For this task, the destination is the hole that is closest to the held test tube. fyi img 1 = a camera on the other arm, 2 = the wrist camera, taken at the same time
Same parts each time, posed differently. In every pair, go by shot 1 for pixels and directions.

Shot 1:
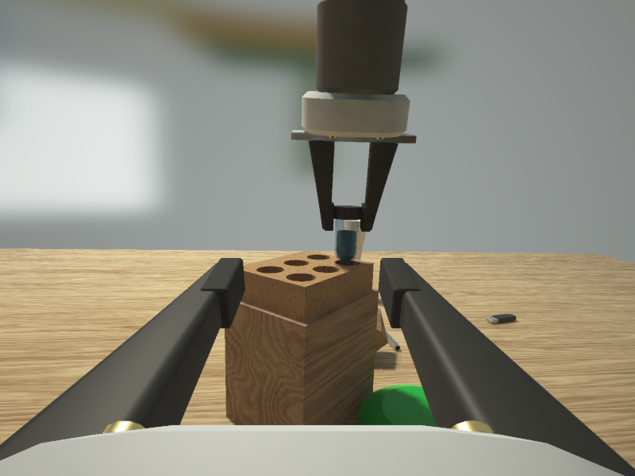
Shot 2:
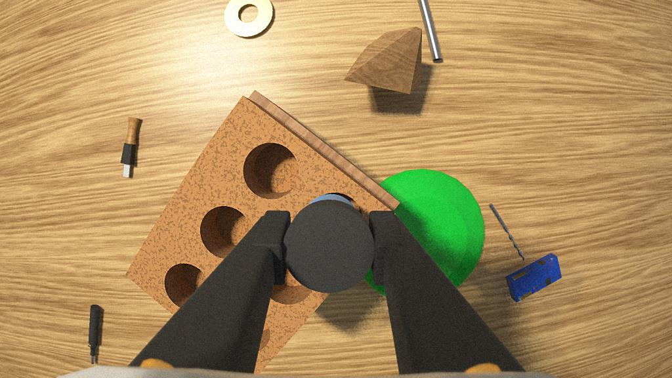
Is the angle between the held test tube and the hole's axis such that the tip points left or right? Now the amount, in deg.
0.0°

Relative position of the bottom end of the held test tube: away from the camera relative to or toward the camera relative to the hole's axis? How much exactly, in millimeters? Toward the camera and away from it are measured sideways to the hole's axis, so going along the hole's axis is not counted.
away, 1.5 mm
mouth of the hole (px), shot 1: (347, 262)

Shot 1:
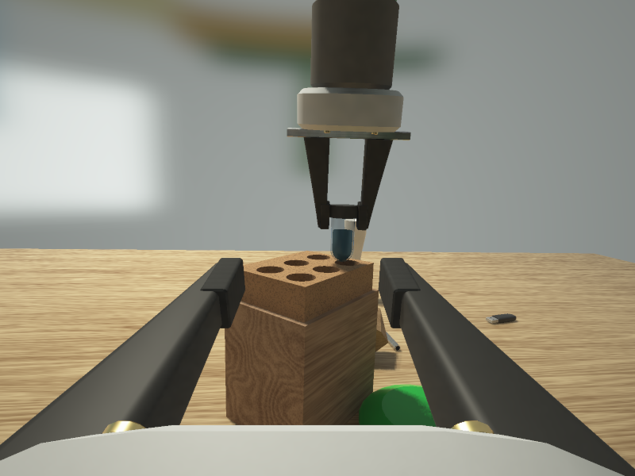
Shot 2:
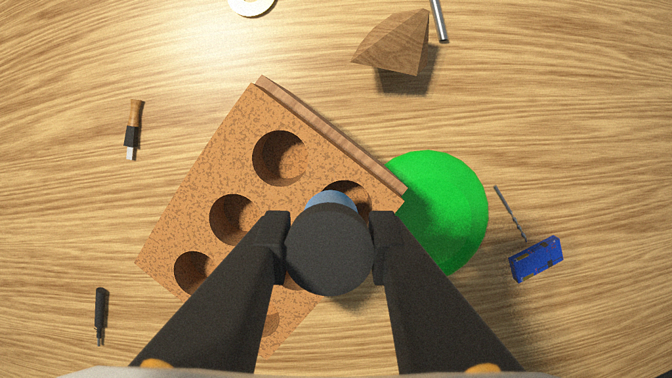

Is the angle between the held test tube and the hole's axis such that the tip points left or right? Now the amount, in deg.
0.0°

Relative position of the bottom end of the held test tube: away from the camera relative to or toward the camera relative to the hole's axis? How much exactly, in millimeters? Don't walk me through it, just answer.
toward, 1.4 mm
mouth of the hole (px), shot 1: (347, 262)

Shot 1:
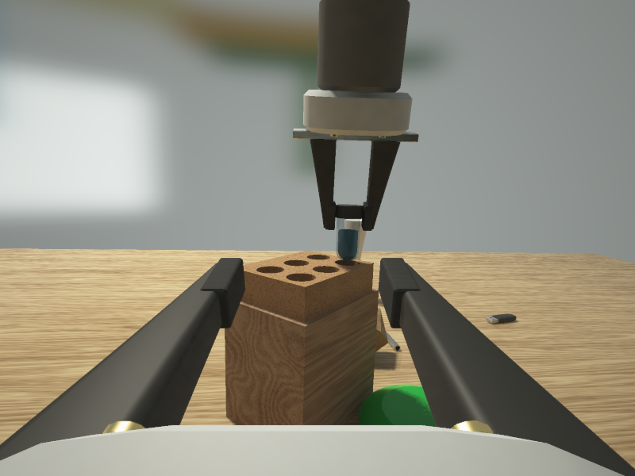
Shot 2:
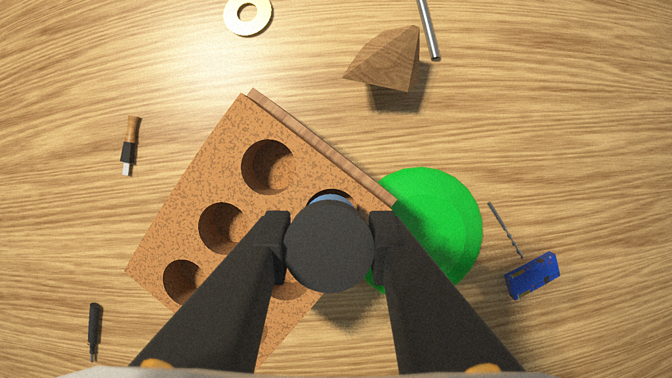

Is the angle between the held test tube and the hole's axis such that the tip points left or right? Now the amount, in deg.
0.0°

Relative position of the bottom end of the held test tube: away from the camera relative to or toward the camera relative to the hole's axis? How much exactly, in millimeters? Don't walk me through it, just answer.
away, 0.2 mm
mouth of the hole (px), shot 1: (347, 262)

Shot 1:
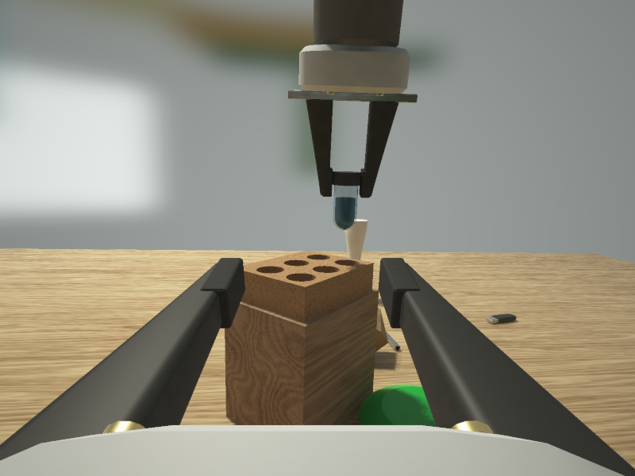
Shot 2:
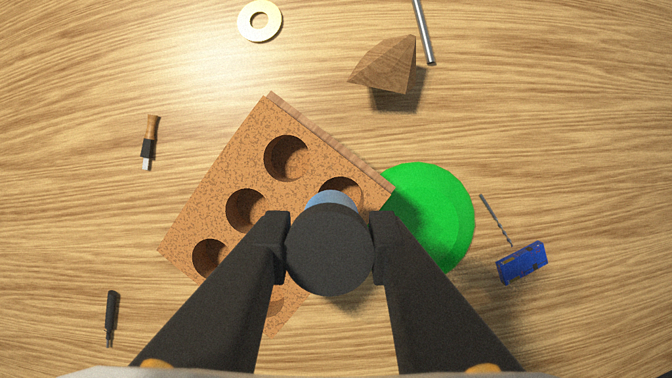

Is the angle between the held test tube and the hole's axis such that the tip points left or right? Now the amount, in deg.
left, 0.3°

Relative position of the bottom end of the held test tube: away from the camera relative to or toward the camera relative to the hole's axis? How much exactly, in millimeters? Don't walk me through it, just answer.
toward, 0.4 mm
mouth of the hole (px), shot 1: (347, 262)

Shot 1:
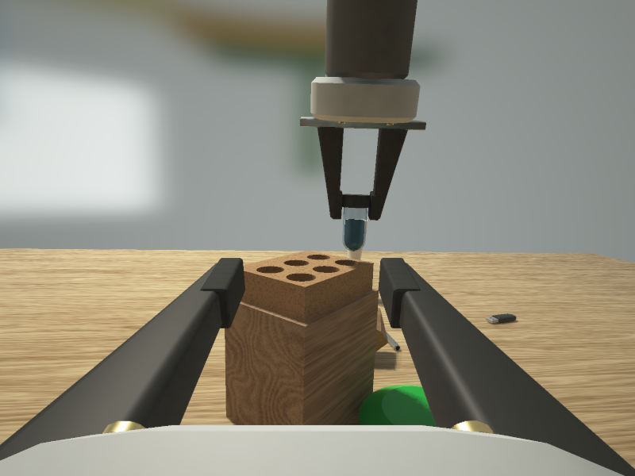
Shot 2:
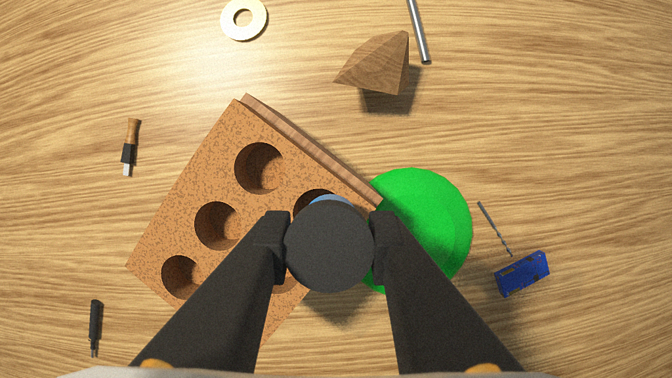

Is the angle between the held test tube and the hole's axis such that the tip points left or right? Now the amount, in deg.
0.0°

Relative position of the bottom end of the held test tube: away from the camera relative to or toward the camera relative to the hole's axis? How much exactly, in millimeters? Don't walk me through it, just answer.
away, 1.7 mm
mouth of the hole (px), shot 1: (347, 262)
